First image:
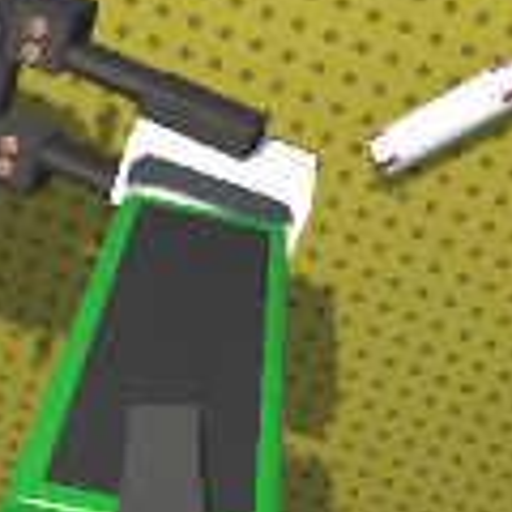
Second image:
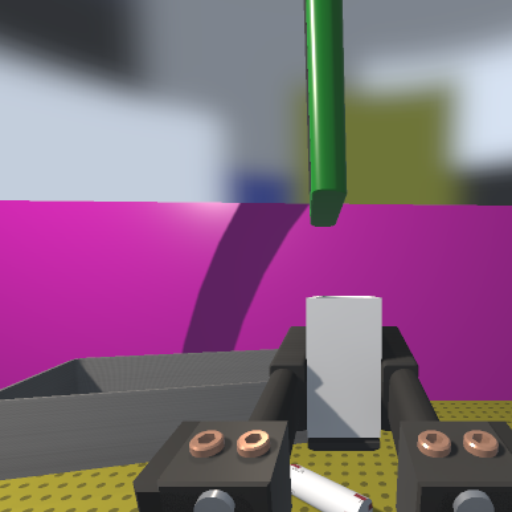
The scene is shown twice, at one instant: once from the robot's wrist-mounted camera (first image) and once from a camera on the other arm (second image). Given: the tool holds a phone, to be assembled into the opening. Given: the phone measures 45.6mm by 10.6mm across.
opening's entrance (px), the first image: (210, 203)
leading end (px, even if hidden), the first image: (203, 226)
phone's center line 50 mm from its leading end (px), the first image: (185, 316)
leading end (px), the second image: (325, 212)
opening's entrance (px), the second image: (343, 296)
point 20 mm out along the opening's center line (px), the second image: (343, 240)
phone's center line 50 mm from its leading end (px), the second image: (321, 65)
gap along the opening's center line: 30 mm
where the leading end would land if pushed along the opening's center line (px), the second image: (326, 296)
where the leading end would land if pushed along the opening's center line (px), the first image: (215, 183)

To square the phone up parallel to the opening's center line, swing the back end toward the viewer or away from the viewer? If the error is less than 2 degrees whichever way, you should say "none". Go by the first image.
none

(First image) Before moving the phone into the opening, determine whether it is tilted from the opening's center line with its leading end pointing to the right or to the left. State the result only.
left

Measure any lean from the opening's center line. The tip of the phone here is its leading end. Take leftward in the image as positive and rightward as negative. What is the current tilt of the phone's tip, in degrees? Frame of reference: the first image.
2°

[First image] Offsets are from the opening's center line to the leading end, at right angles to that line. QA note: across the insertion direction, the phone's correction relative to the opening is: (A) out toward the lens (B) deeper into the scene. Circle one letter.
B

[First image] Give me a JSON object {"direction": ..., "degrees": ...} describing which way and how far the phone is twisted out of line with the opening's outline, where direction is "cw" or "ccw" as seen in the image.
{"direction": "ccw", "degrees": 7}

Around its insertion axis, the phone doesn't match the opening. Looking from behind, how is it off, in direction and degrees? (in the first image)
Counter-clockwise by 7°

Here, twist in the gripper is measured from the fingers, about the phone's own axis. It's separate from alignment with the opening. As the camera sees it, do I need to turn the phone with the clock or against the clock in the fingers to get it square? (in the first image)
against

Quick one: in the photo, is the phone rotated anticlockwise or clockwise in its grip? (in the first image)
It's rotated clockwise in its grip.

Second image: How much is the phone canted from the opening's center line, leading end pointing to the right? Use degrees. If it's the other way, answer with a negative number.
1
